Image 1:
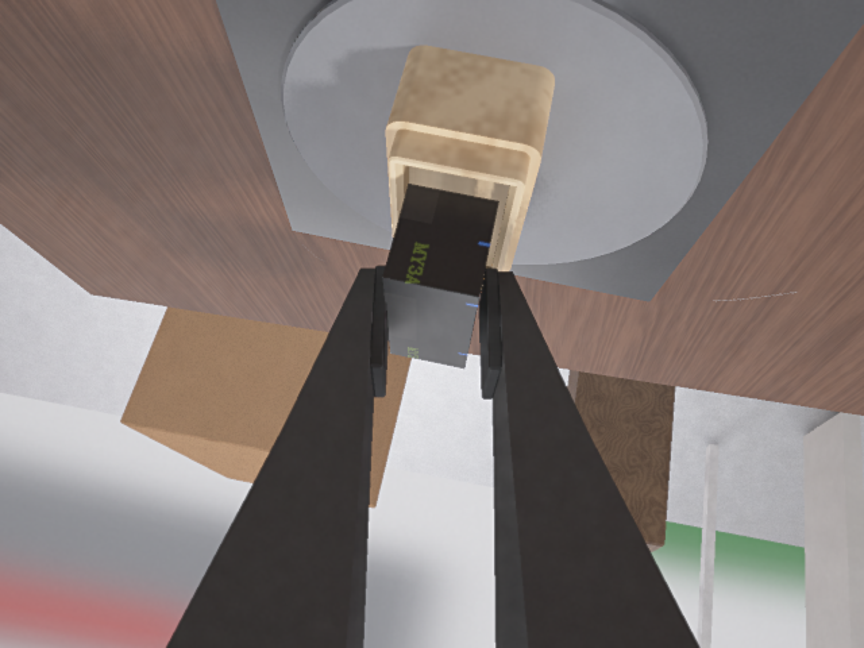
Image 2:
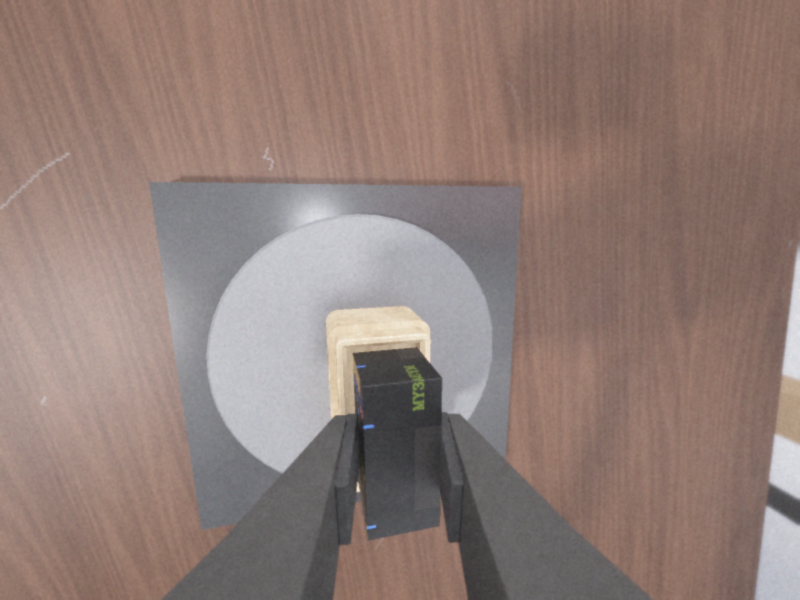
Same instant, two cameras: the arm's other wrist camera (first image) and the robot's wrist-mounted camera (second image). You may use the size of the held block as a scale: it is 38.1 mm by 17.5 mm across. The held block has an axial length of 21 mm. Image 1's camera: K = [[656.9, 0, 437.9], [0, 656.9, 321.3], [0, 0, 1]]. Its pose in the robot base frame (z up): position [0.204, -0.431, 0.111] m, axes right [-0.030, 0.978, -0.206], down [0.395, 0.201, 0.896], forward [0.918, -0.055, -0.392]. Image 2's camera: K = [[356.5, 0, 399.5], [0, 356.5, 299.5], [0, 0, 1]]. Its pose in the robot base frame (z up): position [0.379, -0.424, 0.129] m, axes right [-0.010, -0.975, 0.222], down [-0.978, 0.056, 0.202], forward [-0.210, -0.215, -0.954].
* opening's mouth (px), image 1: (450, 235)
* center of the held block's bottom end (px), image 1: (449, 243)
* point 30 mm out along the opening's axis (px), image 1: (419, 365)
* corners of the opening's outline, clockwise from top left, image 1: (401, 168), (509, 189), (487, 287), (405, 271)
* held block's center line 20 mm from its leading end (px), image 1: (429, 327)
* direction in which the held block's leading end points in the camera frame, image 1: [0.21, -0.90, 0.39]
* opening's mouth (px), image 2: (386, 415)
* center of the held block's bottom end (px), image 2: (386, 414)
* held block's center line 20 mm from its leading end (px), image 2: (403, 460)
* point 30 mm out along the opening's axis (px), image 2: (413, 492)
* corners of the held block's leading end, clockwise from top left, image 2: (352, 352), (417, 346), (417, 469), (357, 479)
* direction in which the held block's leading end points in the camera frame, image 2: [-0.22, -0.20, 0.95]
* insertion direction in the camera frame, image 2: [-0.22, -0.20, 0.95]
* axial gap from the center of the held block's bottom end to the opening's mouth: 1.2 mm
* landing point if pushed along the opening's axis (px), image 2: (385, 412)
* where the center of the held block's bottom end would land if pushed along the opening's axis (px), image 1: (450, 238)

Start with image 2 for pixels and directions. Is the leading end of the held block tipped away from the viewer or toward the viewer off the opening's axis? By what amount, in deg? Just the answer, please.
0°

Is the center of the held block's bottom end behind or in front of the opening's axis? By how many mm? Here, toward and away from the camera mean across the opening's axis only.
in front, 1.0 mm

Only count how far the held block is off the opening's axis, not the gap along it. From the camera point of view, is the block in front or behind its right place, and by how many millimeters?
In front, 1.0 mm

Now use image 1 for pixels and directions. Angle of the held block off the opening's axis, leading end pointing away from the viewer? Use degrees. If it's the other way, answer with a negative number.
0

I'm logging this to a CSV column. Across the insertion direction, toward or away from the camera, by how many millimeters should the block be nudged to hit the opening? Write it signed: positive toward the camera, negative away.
1.0

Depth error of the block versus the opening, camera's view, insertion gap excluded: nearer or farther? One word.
farther
